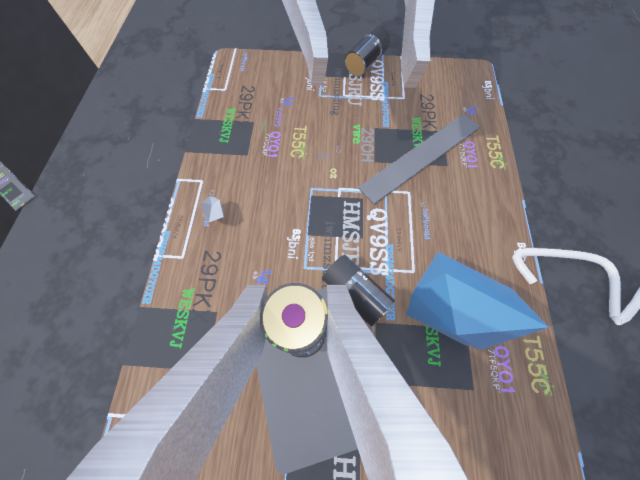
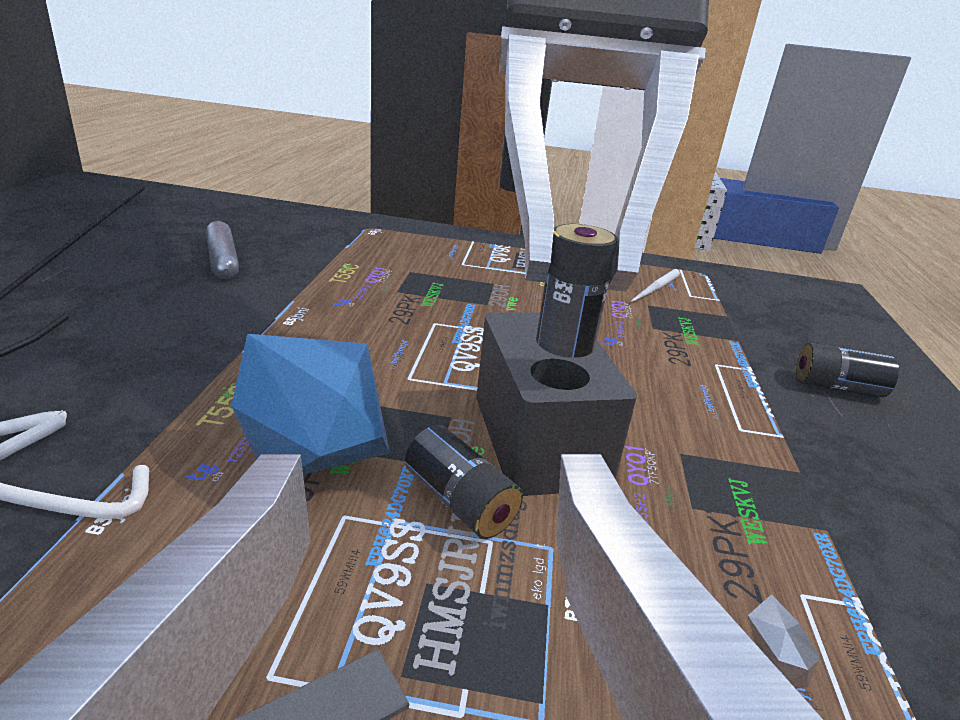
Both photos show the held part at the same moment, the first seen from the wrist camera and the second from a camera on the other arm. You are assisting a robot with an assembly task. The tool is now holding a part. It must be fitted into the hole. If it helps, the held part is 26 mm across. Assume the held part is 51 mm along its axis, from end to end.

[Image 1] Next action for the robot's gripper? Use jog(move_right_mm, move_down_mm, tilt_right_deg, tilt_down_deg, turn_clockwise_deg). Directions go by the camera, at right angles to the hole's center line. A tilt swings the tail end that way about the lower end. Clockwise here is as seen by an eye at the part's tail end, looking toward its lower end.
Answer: jog(0.0, -0.1, 0, 0, 0)
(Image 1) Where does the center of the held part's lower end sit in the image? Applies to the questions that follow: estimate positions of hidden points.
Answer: (301, 330)
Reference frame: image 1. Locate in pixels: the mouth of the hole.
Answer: (302, 332)
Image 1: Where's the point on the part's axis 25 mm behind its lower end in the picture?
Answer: (298, 324)
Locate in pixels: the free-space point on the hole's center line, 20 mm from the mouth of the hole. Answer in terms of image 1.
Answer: (300, 328)
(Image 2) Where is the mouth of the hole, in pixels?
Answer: (559, 373)
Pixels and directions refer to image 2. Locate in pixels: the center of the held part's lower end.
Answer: (565, 343)
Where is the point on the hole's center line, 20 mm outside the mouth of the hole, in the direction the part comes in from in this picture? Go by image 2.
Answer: (567, 334)
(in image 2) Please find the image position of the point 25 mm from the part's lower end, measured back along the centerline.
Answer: (574, 291)
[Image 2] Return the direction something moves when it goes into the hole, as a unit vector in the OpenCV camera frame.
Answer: [-0.09, 0.86, 0.50]
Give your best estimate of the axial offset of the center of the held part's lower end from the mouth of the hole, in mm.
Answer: 15.4 mm
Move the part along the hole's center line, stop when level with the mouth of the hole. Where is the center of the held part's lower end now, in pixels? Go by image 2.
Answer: (560, 373)
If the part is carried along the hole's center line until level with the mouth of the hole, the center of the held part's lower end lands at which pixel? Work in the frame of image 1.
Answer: (302, 333)
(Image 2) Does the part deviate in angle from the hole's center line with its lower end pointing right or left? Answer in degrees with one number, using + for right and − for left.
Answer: 0
